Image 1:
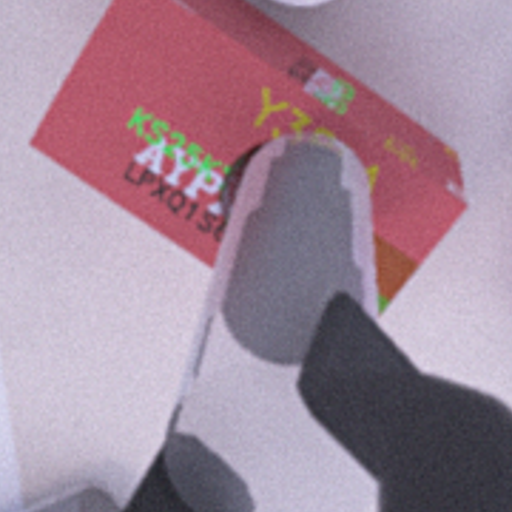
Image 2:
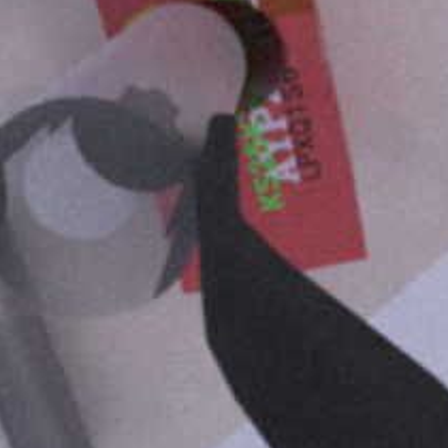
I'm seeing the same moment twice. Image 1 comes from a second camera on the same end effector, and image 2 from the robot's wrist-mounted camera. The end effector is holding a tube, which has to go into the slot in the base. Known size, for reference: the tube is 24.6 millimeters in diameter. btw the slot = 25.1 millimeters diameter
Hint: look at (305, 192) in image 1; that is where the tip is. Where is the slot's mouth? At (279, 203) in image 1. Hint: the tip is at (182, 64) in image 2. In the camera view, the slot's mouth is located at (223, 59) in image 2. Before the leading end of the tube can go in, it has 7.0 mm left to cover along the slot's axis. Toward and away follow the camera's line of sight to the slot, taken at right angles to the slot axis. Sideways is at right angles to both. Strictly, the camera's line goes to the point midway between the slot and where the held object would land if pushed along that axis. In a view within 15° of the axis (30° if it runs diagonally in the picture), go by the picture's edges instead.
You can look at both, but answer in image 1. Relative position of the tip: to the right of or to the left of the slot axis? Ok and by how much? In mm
right, 3.6 mm

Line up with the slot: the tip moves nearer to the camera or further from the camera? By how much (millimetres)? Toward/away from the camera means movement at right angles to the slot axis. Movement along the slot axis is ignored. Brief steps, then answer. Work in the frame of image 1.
Image 1: tip at (305, 192), slot at (279, 203)
Image 2: tip at (182, 64), slot at (223, 59)
Let g be the gap along the axis, d the offset away from image 1's camera, and s the offset to the right in image 1
s ≈ 3.6 mm
In image 1 it looks -4.1 mm out along the axis: 0.31 g + 0.95 d - 0.03 s = -4.1
In image 2 it looks 2.9 mm out along the axis: 0.28 g - 0.57 d - 0.77 s = 2.9
Solving: g = 7.0 mm, d = -6.5 mm
So: further, 6.5 mm

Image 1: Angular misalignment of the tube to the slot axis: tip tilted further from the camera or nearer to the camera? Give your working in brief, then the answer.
If it were straight, the tube would be seen about 17° from end-on
It's seen about 19° from end-on
Its rear end leans 19 - 17 = 2° further from the camera, so its tip points nearer to the camera
So: nearer
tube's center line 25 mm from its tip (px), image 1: (299, 242)
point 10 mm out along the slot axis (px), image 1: (272, 217)
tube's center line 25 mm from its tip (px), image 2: (165, 91)
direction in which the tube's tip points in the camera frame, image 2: [0.01, -0.25, 0.97]
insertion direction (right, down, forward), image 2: [0.00, -0.34, 0.94]
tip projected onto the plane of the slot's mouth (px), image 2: (186, 55)
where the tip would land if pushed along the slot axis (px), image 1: (309, 183)

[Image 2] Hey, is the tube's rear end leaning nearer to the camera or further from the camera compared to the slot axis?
nearer

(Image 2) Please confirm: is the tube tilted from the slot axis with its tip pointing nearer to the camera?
no
